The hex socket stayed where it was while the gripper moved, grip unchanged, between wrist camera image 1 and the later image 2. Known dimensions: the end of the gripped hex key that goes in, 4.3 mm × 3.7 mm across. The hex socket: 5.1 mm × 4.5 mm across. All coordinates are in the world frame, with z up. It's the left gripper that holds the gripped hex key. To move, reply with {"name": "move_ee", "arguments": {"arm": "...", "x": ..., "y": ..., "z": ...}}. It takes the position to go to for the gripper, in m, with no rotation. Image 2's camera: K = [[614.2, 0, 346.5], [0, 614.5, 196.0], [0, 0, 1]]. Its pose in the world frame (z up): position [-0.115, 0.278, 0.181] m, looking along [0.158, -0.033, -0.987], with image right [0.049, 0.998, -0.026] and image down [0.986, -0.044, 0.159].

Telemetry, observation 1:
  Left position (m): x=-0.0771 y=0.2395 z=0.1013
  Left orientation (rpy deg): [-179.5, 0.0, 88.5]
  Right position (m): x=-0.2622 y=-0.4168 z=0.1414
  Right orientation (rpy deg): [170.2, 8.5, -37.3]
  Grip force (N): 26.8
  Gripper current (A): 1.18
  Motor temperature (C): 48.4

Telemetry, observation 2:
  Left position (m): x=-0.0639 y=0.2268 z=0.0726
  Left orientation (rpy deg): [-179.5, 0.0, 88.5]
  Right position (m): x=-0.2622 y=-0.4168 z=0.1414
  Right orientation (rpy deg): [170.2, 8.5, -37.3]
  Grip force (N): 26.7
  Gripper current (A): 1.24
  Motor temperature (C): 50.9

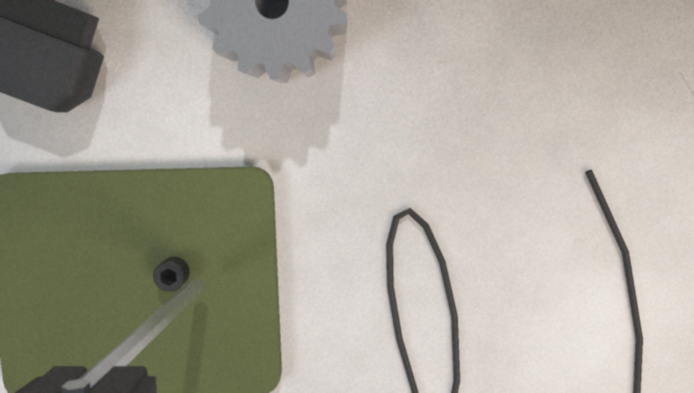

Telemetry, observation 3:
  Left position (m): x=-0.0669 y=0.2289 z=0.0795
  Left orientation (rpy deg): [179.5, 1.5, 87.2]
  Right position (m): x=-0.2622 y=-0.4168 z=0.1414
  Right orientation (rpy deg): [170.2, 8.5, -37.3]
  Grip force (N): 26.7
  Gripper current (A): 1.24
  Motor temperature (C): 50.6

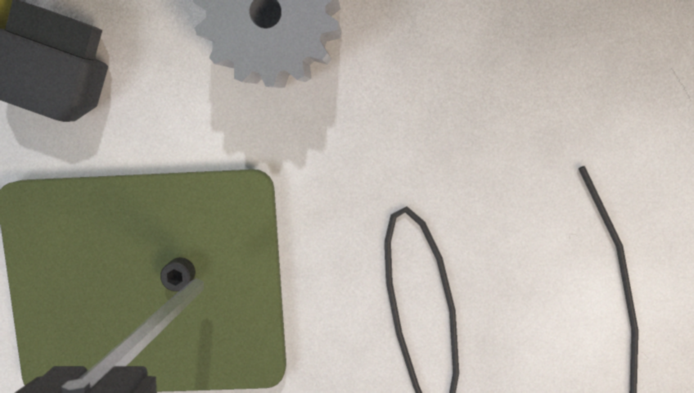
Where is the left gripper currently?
x=-0.0669 y=0.2289 z=0.0795
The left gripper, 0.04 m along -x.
{"name": "move_ee", "arguments": {"arm": "left", "x": -0.1069, "y": 0.2289, "z": 0.0795}}
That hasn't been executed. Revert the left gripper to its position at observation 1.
{"name": "move_ee", "arguments": {"arm": "left", "x": -0.0771, "y": 0.2395, "z": 0.1013}}
